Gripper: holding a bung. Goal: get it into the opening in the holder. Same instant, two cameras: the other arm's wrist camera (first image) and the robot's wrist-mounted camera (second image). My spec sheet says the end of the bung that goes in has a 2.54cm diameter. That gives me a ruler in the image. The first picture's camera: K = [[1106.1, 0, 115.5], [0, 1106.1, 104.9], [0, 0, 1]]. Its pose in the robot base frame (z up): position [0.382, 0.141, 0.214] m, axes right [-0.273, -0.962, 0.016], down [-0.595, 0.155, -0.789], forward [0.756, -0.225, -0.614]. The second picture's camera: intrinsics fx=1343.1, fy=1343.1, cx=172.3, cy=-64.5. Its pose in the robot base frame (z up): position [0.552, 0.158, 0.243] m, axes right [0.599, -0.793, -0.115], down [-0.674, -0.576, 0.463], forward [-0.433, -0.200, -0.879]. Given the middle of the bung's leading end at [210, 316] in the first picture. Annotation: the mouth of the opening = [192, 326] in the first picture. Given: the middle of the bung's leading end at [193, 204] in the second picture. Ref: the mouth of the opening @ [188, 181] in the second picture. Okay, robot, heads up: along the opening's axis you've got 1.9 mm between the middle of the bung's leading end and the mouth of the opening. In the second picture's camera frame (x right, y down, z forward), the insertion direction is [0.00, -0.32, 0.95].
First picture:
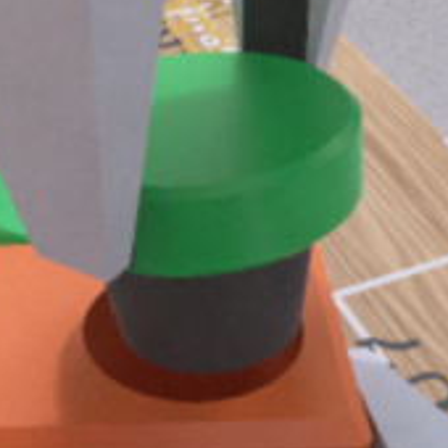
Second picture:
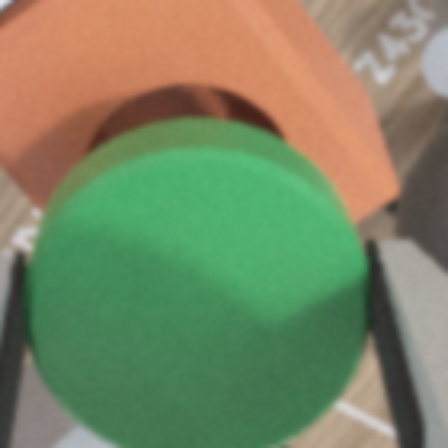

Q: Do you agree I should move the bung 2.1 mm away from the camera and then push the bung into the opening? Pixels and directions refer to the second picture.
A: Not yet. That move goes the wrong way. Tilt the bung's tail end 5° away from the camera, pivoting on its leading end. Move the bung 2.1 mm toward the camera. Then guide it straight in.
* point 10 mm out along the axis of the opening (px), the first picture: [191, 255]
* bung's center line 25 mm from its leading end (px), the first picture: [191, 122]
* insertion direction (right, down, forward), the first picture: [0.04, 0.89, 0.46]
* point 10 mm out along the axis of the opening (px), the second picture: [189, 224]
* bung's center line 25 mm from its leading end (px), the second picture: [197, 309]
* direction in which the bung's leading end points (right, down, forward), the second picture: [0.00, -0.23, 0.97]
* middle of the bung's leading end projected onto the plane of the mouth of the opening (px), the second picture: [192, 196]
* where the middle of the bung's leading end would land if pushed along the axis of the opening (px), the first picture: [210, 330]
